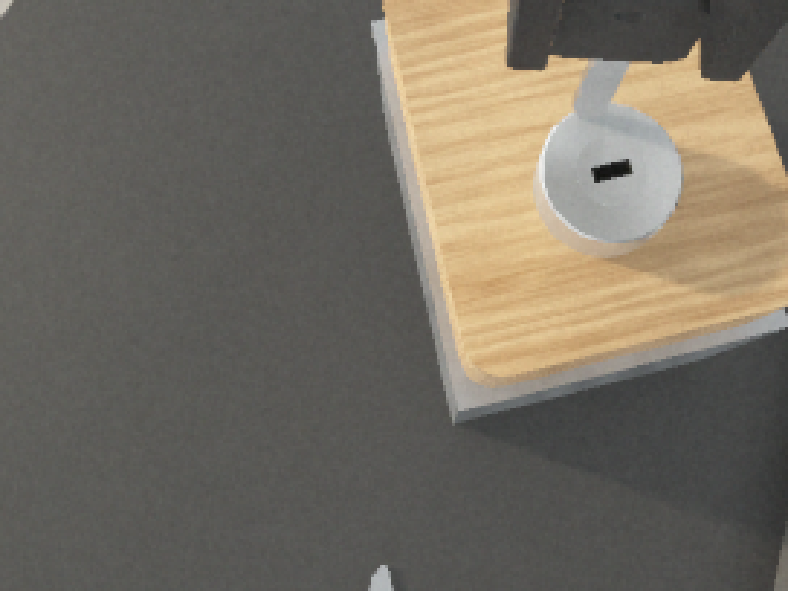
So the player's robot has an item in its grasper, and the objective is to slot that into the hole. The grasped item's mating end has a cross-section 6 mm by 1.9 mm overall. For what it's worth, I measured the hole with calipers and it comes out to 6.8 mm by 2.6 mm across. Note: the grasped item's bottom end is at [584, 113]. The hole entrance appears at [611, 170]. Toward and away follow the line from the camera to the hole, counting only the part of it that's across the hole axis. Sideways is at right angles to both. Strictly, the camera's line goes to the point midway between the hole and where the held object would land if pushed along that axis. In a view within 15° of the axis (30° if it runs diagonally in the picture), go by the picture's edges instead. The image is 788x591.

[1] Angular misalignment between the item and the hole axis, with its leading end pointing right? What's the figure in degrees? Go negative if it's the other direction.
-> 0
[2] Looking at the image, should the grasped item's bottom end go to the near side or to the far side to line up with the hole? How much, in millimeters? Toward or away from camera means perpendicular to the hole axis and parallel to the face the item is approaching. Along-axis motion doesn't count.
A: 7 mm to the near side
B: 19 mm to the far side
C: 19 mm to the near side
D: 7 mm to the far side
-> A
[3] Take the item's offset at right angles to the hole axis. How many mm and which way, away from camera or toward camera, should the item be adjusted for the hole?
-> 7 mm toward the camera.
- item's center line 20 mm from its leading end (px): [601, 74]
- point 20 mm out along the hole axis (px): [632, 137]
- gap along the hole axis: 0 mm
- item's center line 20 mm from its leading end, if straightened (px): [601, 74]
